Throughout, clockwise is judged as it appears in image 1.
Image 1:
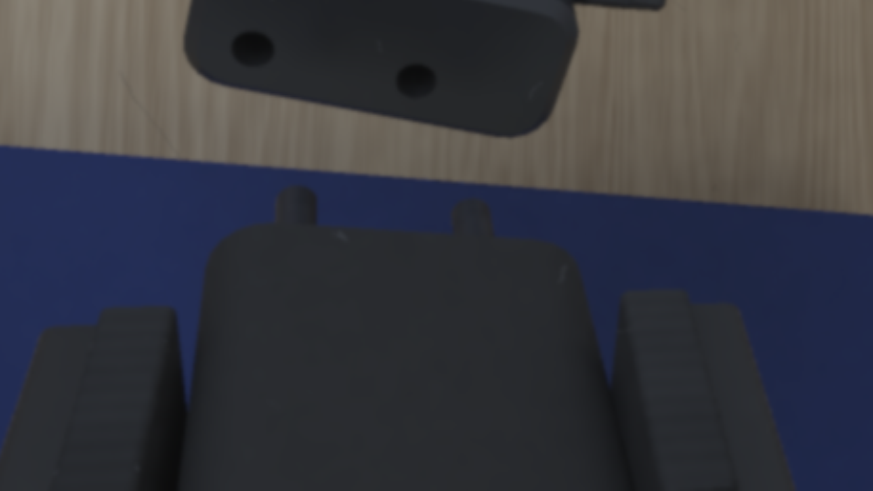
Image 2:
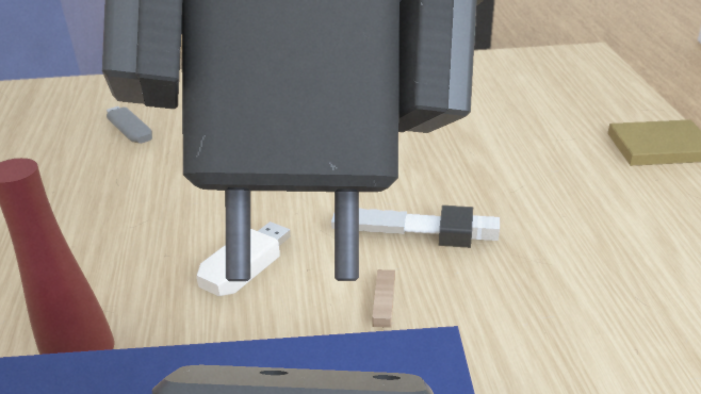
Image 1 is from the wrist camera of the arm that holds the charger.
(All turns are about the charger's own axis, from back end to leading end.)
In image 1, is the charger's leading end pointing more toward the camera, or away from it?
Away
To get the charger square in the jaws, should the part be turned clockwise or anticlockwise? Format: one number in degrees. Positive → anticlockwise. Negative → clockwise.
9
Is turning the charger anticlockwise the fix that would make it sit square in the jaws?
Yes
